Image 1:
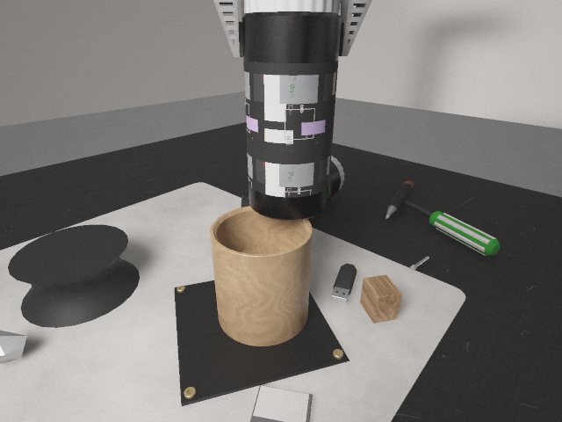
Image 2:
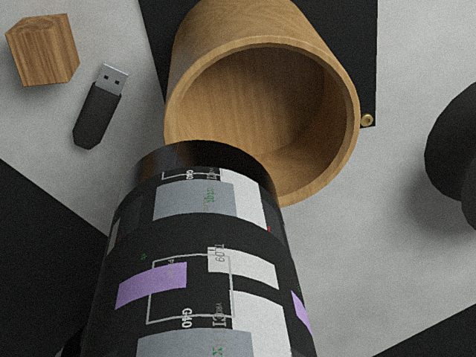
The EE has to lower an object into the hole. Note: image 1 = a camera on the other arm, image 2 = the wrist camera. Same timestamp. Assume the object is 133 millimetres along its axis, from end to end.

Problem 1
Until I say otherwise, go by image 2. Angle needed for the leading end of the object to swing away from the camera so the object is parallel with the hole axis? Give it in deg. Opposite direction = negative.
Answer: 0
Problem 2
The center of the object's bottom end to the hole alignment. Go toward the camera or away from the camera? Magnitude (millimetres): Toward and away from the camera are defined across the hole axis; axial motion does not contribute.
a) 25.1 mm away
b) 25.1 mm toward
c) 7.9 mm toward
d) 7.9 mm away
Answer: b
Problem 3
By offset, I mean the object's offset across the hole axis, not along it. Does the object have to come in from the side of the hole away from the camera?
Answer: Yes
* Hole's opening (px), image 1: (261, 227)
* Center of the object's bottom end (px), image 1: (288, 203)
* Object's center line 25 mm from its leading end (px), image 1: (288, 171)
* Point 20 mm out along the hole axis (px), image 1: (260, 199)
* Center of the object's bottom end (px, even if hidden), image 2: (198, 205)
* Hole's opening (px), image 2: (262, 133)
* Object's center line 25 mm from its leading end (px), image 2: (199, 253)
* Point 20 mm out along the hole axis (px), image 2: (270, 165)
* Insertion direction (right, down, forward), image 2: [-0.07, -0.54, 0.84]
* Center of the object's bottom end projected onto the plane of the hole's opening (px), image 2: (198, 200)
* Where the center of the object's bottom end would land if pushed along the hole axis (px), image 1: (288, 206)
